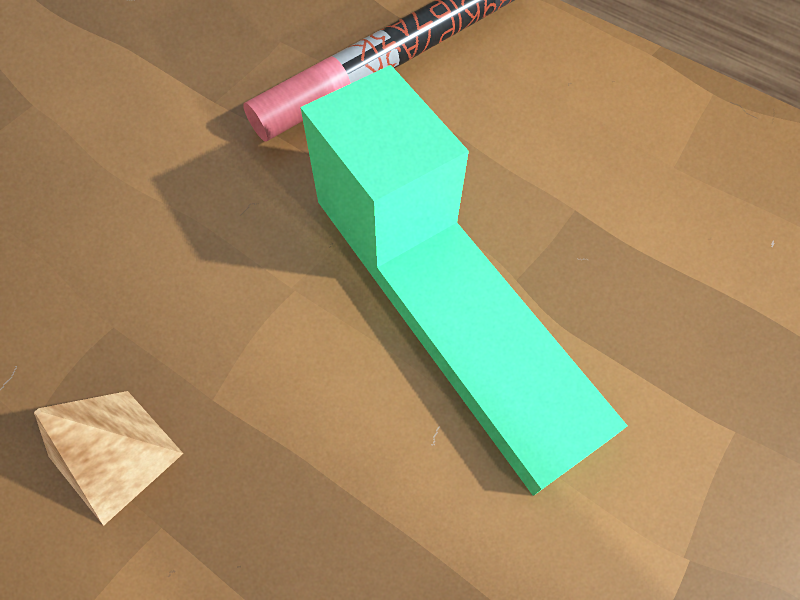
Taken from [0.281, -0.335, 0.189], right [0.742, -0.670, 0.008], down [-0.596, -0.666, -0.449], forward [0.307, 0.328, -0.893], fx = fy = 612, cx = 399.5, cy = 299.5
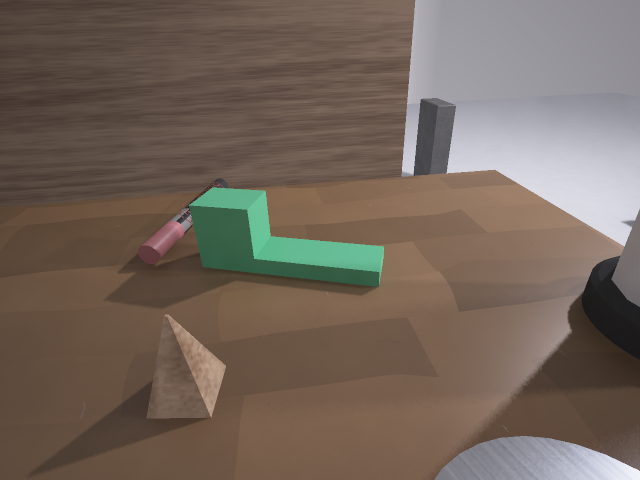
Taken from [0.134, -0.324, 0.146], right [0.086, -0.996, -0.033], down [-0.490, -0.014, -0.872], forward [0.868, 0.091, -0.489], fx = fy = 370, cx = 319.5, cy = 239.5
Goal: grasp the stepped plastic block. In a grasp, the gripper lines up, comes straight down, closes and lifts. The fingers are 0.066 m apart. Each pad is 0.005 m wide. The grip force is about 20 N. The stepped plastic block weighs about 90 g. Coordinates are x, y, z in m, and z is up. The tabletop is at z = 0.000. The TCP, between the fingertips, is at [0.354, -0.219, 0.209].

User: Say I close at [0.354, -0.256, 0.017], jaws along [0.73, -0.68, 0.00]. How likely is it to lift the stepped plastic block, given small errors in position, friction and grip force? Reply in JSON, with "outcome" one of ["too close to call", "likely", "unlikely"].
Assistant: {"outcome": "unlikely"}

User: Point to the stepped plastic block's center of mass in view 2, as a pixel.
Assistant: [262, 239]
